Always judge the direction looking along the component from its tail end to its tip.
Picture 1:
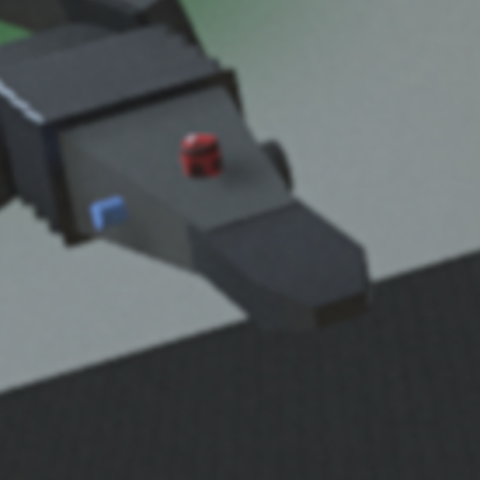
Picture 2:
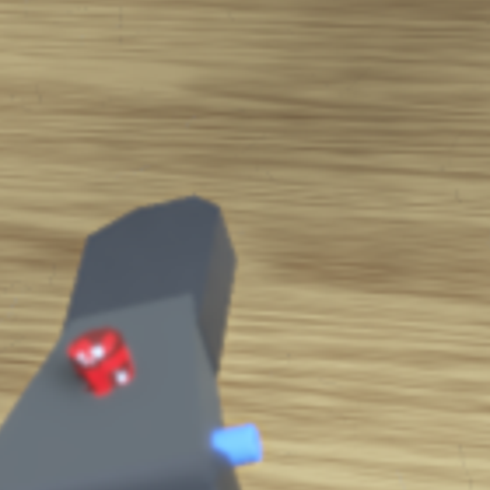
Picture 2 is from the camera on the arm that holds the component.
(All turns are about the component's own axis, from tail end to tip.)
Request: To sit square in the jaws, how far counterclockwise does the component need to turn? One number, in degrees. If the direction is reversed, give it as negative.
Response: -17
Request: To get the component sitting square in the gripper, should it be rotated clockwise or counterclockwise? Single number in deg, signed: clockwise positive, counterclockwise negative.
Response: 17
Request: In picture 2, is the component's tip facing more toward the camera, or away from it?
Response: away
